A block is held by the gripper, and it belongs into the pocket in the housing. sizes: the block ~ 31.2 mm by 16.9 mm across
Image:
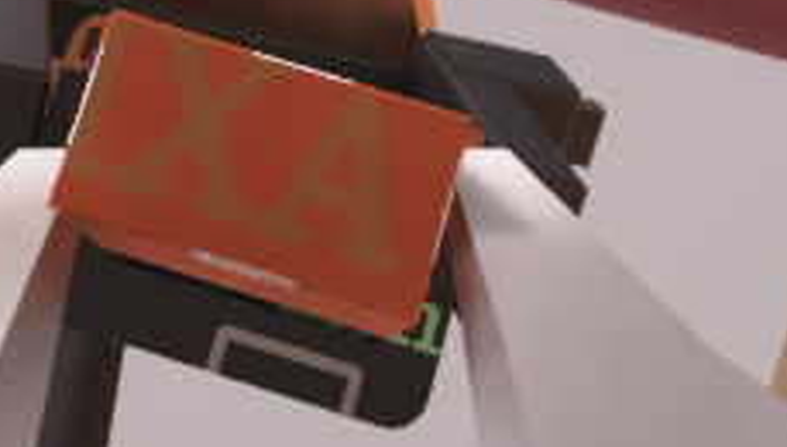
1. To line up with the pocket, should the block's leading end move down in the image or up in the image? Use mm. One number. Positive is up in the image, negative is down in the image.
1

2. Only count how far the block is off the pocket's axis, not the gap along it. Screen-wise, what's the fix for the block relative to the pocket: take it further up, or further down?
Take it further up on the screen.

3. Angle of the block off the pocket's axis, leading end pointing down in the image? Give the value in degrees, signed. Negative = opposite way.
0

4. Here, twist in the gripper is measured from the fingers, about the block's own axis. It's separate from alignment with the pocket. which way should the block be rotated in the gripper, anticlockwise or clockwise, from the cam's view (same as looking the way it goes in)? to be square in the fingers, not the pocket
anticlockwise

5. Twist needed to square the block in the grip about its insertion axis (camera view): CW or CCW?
CCW

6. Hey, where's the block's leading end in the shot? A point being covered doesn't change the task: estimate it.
x=268, y=213

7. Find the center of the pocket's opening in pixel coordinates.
x=265, y=224

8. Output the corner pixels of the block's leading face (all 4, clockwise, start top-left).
x=153, y=93, x=432, y=180, x=388, y=338, x=102, y=247

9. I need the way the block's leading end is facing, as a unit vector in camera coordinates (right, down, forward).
[0.00, 0.30, 0.95]

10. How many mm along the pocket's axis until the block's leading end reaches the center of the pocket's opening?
Unclear from nearly end-on: roughly 15 to 38 mm. A look from the side would settle it.

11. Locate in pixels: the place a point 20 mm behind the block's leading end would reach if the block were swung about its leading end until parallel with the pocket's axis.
x=265, y=193

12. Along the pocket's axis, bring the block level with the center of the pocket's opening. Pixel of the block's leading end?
x=271, y=233
